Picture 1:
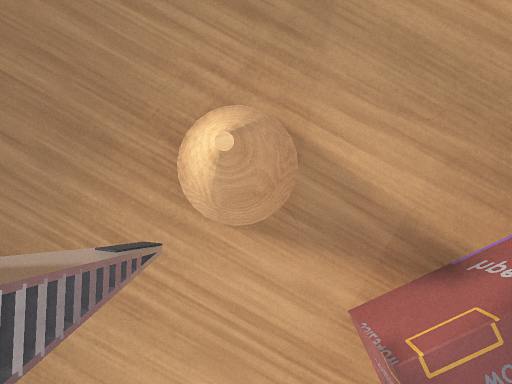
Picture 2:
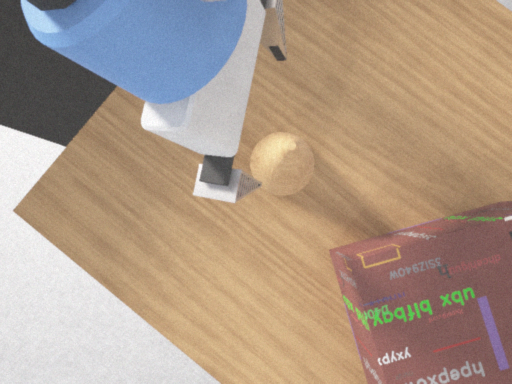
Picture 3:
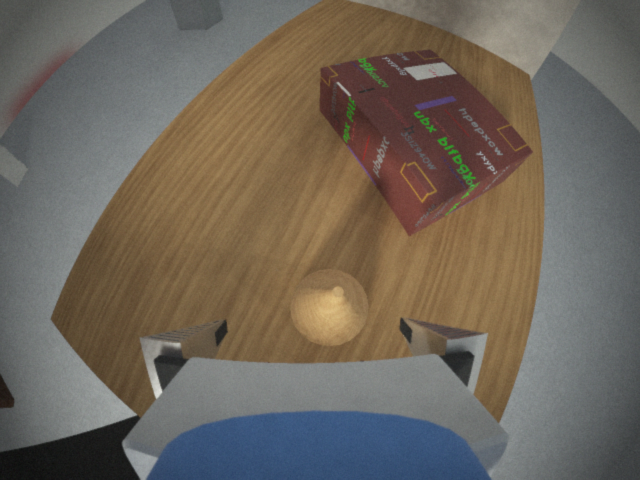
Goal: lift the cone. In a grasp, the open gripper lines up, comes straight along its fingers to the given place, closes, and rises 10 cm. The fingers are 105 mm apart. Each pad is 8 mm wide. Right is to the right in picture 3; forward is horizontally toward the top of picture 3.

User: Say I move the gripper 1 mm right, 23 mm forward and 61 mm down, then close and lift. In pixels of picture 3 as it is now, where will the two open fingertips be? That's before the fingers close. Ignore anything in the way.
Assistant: (251, 302) and (377, 300)

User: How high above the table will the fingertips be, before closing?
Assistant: 38 mm

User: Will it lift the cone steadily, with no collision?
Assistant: Yes.

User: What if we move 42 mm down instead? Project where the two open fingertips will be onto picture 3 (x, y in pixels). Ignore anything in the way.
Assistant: (244, 328) and (382, 326)

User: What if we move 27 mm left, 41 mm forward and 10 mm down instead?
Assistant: (199, 264) and (351, 264)

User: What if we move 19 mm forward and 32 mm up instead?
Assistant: (210, 285) and (416, 282)

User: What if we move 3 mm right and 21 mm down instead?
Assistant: (240, 327) and (393, 325)
